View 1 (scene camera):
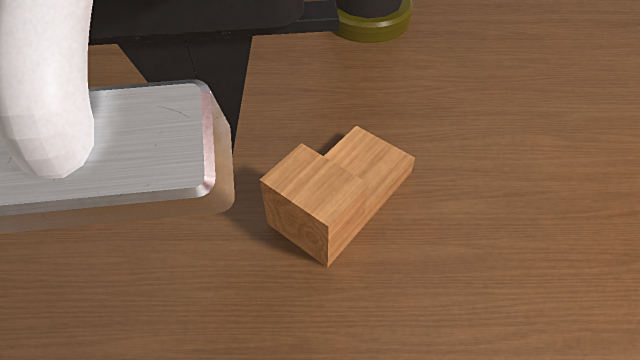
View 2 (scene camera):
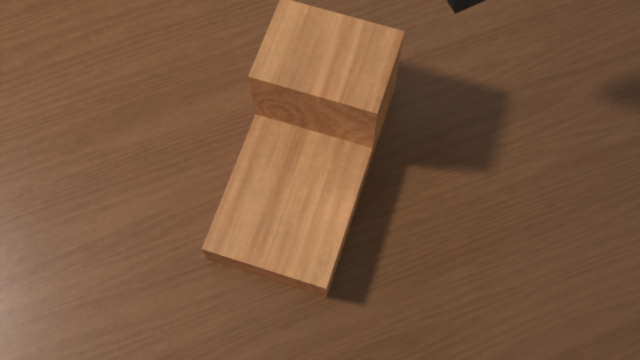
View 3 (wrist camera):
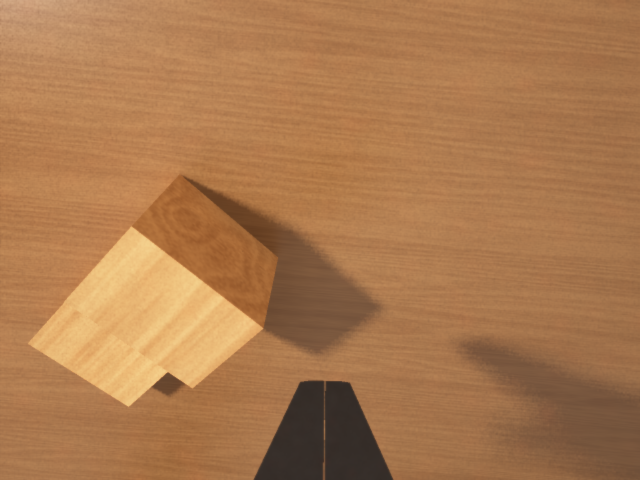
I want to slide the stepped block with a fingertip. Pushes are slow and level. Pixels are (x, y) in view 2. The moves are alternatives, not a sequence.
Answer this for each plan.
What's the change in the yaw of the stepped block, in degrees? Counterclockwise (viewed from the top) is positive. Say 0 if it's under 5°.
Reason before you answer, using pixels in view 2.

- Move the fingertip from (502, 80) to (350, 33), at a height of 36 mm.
Center of mass: (314, 125)
Looking along the push, its line passes 36 mm right of the center of mass.
Pushing on the right turns it counterclockwise.
Answer: 25

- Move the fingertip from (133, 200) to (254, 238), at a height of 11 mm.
Center of mass: (314, 125)
Looking along the push, its line passes 52 mm right of the center of mass.
Pushing on the right turns it counterclockwise.
Answer: 19

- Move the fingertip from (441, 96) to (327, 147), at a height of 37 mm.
Center of mass: (314, 125)
Looking along the push, its line passes 19 mm left of the center of mass.
Pushing on the left turns it clockwise.
Answer: -22

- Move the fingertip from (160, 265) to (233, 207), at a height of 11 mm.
Center of mass: (314, 125)
Looking along the push, its line passes 3 mm right of the center of mass.
The fingertip meets that side 59° from head-on, so it slides along it, and the force ends up right of the center of mass.
That turns it counterclockwise.
Answer: 11

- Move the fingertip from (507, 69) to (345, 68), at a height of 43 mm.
Center of mass: (314, 125)
Looking along the push, its line passes 13 mm right of the center of mass.
Pushing on the right turns it counterclockwise.
Answer: 15
